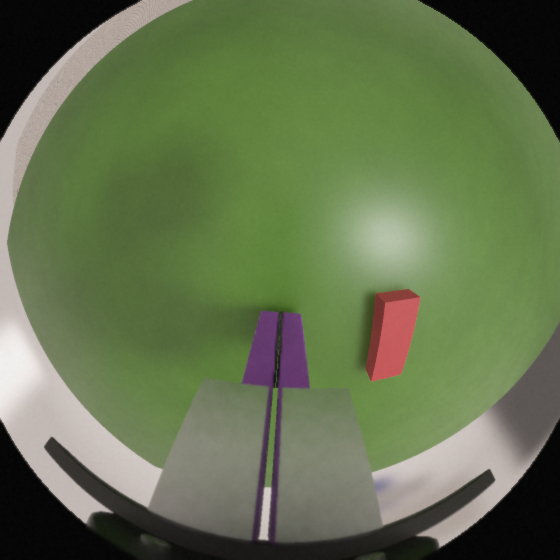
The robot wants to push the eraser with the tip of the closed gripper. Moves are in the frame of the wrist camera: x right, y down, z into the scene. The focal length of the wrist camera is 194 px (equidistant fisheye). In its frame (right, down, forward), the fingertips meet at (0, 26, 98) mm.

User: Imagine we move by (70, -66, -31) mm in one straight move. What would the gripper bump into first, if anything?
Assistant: Nothing

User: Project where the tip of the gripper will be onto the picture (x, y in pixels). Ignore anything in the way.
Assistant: (427, 195)

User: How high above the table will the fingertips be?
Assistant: 11 mm
